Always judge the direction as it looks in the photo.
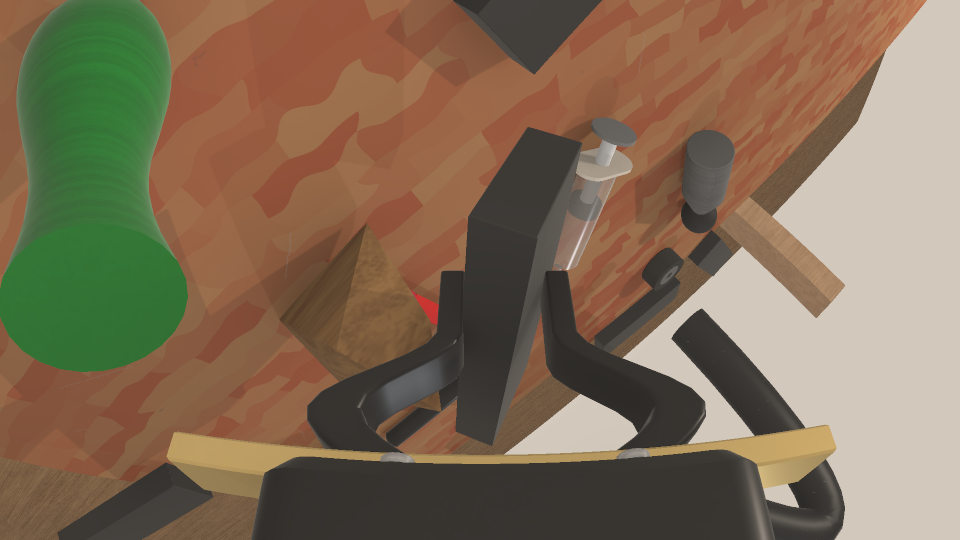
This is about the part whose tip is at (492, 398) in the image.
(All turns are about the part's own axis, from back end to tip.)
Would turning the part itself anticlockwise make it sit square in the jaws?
yes

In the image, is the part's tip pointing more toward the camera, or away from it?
away
